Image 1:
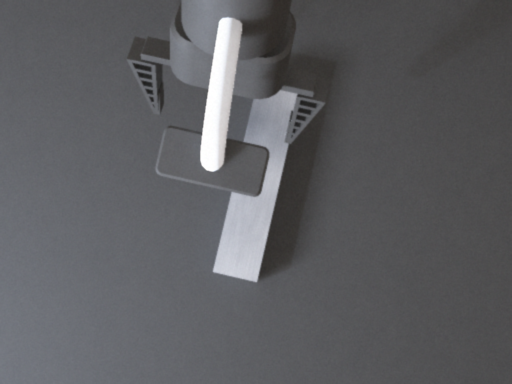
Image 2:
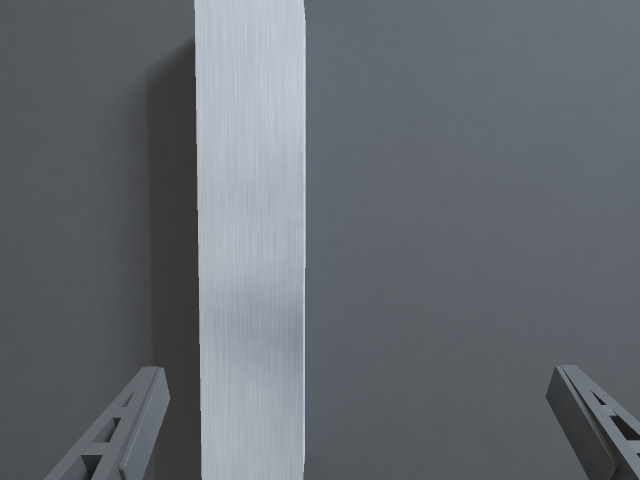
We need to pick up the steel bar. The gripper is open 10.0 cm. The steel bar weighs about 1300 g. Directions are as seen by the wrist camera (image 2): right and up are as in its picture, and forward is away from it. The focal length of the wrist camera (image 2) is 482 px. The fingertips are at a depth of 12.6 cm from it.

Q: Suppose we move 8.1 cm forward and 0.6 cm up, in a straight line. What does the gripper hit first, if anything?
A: The steel bar

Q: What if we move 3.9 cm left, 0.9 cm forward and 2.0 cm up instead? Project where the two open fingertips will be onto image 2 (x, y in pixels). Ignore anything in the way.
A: (38, 302) and (396, 300)

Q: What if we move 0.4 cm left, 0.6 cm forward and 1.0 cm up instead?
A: (160, 339) and (526, 338)

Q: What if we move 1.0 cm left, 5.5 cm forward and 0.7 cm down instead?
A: (187, 357) and (452, 356)

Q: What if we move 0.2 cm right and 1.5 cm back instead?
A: (156, 401) and (588, 399)
